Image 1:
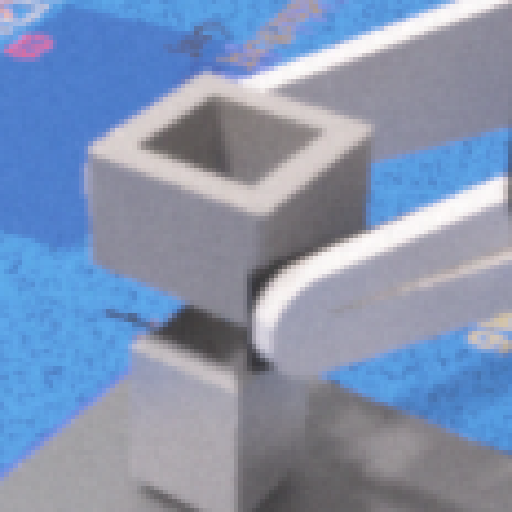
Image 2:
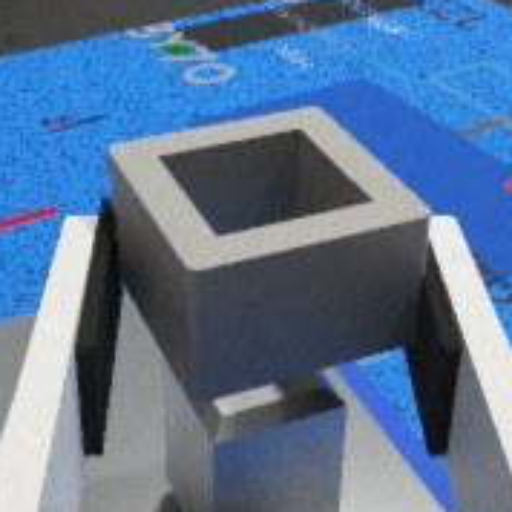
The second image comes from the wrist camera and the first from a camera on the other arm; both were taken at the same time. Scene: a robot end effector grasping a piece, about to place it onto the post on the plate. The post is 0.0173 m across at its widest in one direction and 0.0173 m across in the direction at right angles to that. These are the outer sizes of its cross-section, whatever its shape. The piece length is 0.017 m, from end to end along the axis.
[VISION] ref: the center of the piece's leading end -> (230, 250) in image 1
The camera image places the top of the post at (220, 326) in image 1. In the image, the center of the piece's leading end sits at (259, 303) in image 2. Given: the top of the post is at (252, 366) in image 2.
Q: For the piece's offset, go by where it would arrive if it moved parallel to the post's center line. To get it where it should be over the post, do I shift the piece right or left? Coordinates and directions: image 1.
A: left

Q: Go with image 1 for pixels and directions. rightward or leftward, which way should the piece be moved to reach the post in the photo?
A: leftward

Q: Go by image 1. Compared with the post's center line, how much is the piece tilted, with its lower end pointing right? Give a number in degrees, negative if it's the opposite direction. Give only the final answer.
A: 0

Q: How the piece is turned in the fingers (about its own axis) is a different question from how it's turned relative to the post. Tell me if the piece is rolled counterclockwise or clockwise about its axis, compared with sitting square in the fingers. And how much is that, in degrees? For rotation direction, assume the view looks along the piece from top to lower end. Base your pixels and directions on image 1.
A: counterclockwise, 22°

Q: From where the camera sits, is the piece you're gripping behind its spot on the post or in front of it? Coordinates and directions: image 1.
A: Behind

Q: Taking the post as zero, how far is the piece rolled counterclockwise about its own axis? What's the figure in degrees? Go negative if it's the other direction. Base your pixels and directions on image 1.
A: 0
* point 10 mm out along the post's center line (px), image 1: (220, 263)
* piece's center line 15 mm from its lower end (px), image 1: (231, 151)
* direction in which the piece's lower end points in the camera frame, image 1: [0.01, 0.91, 0.41]
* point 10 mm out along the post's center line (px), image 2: (253, 300)
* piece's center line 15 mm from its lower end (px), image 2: (261, 192)
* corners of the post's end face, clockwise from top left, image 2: (182, 347), (278, 322), (325, 386), (222, 415)
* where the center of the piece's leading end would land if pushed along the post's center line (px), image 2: (257, 376)
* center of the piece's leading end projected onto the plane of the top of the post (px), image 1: (229, 319)
